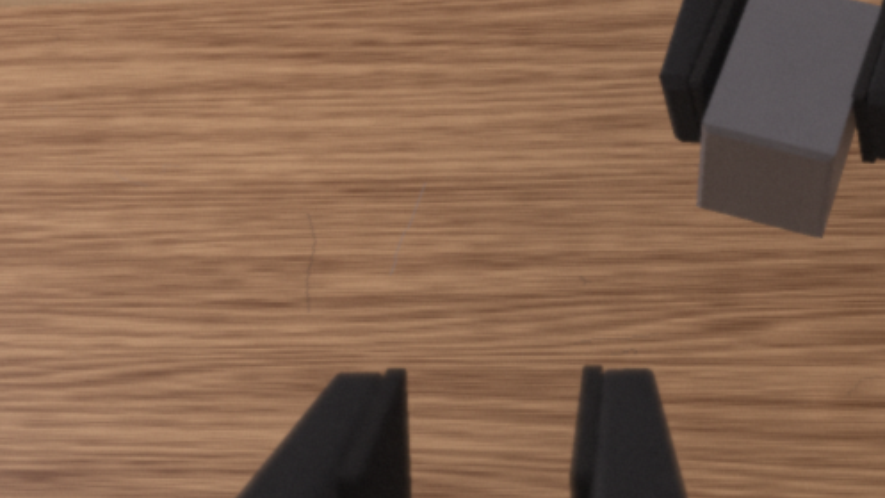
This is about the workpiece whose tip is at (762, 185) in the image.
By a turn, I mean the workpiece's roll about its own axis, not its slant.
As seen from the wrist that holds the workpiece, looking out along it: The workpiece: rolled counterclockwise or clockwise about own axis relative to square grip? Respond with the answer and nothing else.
Counterclockwise
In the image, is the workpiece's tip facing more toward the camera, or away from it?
Toward
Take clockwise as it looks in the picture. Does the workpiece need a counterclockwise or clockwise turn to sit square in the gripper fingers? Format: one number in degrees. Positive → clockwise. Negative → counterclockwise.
-13
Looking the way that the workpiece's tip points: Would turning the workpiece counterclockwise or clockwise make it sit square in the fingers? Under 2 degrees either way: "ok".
Clockwise
